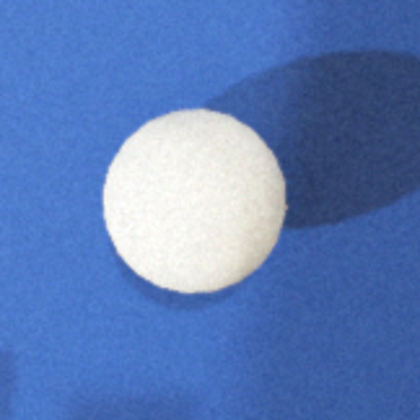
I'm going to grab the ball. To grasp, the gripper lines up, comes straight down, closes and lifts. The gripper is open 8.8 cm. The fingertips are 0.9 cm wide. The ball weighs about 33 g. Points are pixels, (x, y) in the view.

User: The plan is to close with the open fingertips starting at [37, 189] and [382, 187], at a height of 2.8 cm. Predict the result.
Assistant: It's held firmly, and lifts cleanly.
